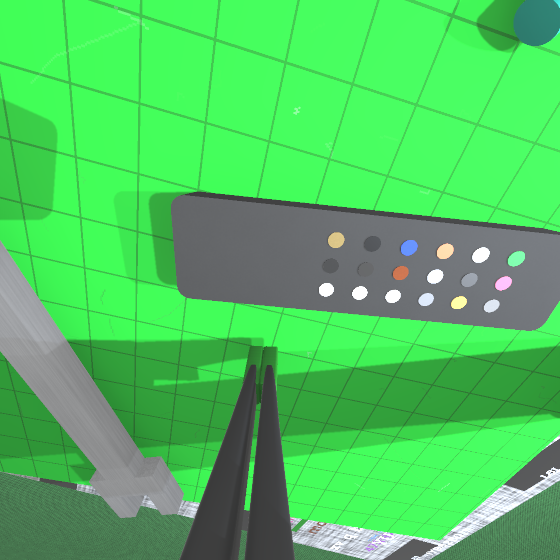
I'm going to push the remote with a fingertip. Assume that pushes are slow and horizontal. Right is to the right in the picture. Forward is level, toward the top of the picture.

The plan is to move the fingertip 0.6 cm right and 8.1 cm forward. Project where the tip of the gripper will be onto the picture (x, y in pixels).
[271, 216]

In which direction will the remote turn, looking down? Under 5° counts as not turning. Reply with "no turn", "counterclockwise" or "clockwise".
clockwise
